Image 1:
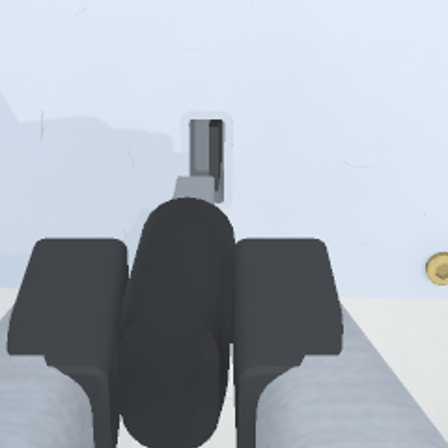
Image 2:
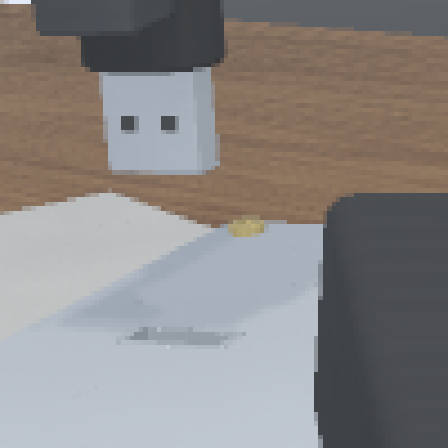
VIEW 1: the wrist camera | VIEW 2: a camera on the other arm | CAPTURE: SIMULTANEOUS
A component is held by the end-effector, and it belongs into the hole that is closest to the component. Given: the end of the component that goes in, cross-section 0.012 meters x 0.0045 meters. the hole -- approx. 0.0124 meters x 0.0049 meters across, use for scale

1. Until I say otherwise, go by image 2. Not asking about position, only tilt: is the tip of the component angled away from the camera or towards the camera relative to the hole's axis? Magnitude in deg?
0°

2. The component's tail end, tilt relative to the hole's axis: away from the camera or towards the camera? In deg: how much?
0°

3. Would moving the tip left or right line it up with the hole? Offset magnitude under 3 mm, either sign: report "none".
none

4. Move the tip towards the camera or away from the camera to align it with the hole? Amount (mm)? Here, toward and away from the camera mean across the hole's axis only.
0.1 mm towards

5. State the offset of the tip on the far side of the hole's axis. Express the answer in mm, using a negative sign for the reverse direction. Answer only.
0.1

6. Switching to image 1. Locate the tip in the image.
(196, 221)

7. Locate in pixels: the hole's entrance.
(206, 161)

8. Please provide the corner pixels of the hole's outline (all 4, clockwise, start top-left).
(188, 118), (224, 119), (223, 203), (189, 202)

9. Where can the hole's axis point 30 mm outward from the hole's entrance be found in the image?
(191, 259)

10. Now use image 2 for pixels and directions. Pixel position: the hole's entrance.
(180, 336)

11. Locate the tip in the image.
(163, 169)

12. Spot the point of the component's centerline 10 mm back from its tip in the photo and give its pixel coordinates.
(155, 82)

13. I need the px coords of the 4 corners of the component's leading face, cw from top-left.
(108, 172), (128, 163), (220, 166), (200, 175)

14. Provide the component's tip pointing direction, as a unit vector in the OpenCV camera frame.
[0.10, 0.96, 0.26]

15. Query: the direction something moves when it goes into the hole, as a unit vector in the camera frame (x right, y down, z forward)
[0.11, 0.96, 0.26]

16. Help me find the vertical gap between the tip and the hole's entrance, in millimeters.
19.7

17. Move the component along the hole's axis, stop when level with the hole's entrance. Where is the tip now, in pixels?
(180, 336)

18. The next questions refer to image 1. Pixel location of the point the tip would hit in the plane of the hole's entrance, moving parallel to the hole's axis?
(205, 161)
